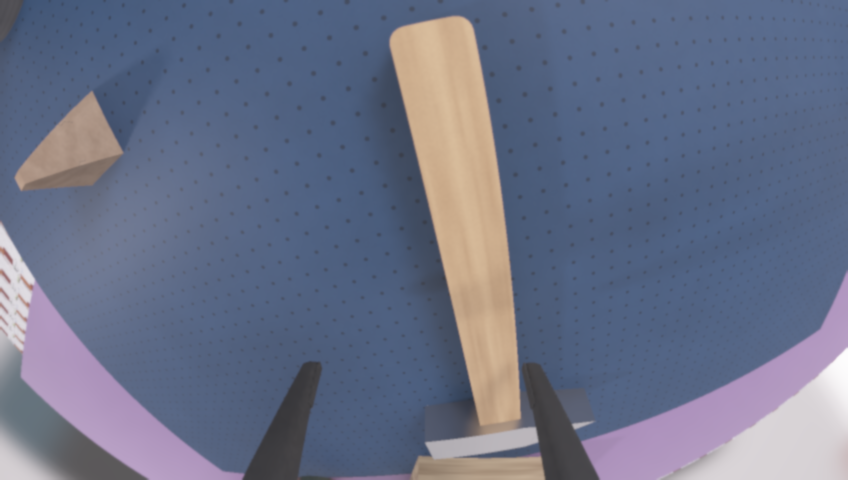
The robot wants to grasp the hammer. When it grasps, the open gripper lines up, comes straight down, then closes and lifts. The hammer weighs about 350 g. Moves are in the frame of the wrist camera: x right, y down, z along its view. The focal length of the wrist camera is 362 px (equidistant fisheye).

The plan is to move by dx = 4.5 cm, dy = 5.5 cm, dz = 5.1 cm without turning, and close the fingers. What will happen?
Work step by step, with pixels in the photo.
Open fingertips: (435, 428) and (567, 419)
Their height above the table: 1.3 cm
Way in: a finger hits the hammer at (434, 446).
Answer: A finger hits the hammer on the way in.

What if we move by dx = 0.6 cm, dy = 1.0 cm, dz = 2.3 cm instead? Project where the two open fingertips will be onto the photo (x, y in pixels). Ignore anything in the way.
(349, 369) and (519, 369)
